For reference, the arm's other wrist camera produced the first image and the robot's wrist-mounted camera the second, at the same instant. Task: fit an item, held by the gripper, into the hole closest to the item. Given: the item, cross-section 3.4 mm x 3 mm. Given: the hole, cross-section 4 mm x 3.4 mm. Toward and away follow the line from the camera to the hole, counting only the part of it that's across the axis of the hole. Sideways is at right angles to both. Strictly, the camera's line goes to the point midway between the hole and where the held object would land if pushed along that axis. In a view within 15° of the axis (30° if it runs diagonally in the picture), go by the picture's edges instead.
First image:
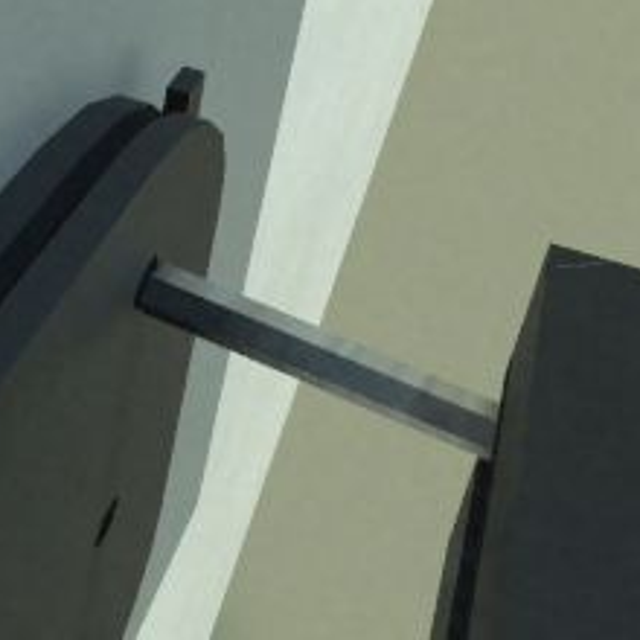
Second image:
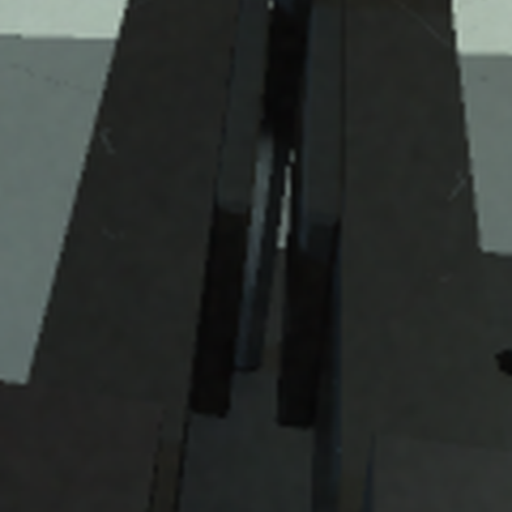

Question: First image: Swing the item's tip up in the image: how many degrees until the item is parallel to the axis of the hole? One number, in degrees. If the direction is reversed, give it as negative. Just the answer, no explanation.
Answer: -6.9
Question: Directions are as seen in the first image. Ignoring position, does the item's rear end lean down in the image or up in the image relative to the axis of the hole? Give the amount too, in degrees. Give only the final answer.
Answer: 6.9° down
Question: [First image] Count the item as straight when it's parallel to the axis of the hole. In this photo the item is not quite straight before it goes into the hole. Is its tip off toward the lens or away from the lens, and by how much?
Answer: Away from the lens, 8.6°
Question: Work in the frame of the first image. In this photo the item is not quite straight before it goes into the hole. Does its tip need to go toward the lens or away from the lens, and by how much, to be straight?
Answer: Toward the lens, 8.6°
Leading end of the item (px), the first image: [151, 286]
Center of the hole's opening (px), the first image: [146, 282]
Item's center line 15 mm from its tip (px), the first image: [356, 373]
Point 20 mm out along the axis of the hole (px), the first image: [436, 361]
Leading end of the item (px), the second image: [244, 355]
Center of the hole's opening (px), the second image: [243, 358]
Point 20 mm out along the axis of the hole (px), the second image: [266, 164]
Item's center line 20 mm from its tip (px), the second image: [266, 192]
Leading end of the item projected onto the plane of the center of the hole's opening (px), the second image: [244, 359]
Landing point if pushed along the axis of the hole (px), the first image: [145, 284]
